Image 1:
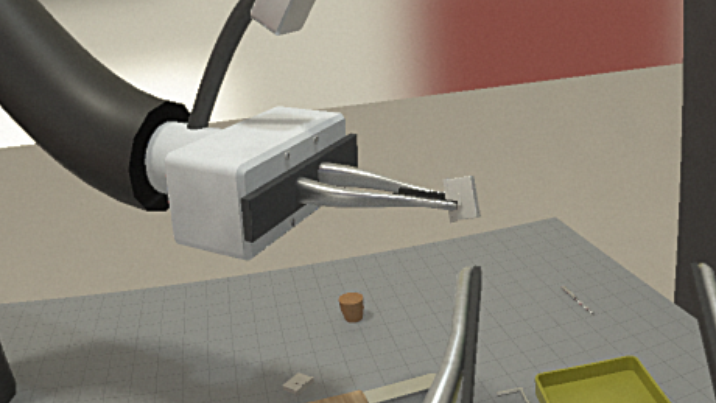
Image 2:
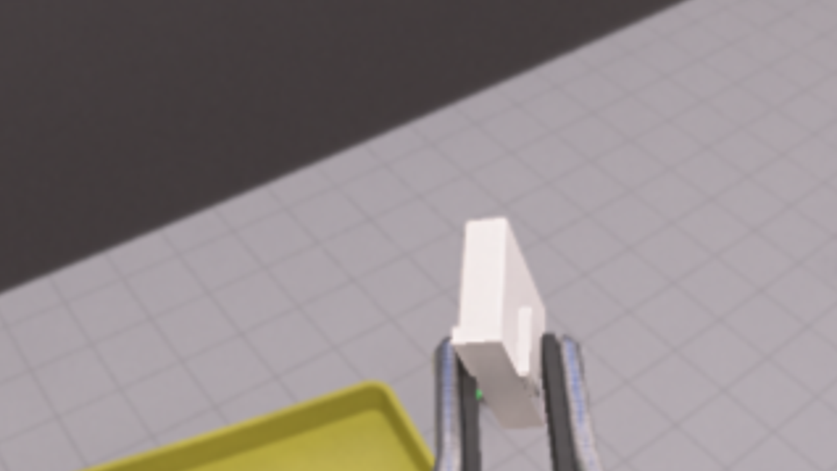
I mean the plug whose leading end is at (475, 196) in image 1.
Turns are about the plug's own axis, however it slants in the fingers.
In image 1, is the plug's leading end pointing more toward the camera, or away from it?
Toward
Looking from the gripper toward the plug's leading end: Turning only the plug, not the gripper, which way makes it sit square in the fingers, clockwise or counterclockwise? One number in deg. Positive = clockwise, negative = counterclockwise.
17
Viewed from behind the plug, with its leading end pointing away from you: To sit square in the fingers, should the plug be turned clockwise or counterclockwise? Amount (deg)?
Clockwise, 17°
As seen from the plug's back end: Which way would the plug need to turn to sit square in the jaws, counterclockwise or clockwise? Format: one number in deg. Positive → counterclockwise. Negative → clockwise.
-17
